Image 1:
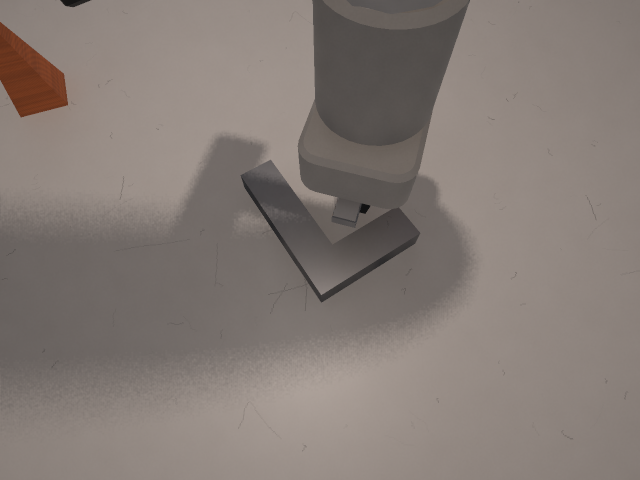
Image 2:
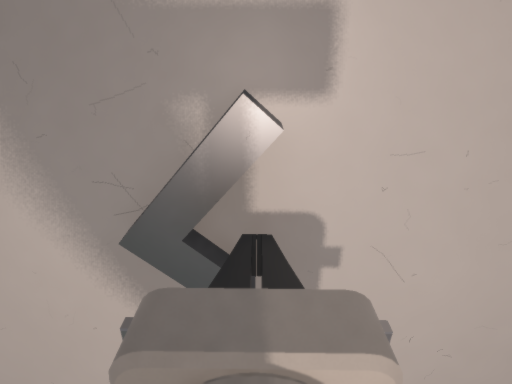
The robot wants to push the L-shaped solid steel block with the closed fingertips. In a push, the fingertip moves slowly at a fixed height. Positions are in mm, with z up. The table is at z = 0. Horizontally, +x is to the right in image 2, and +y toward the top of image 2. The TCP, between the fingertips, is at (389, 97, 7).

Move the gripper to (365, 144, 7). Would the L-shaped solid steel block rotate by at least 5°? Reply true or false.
true
